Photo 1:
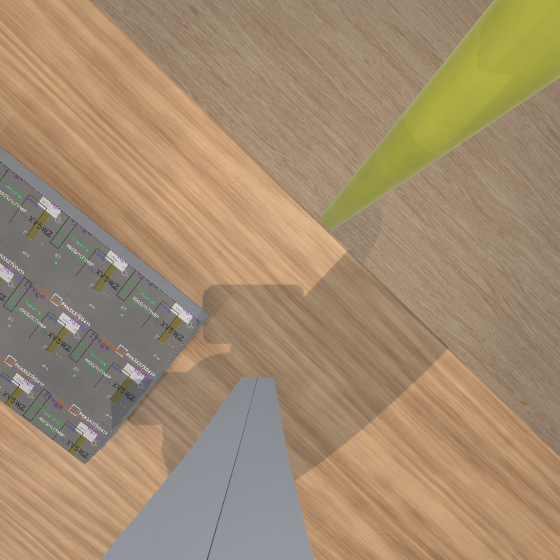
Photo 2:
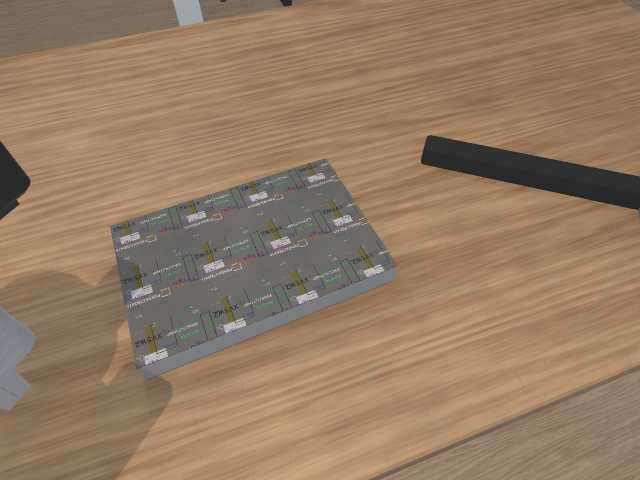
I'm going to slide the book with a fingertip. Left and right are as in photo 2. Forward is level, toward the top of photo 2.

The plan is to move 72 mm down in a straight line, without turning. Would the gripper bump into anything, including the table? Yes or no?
No
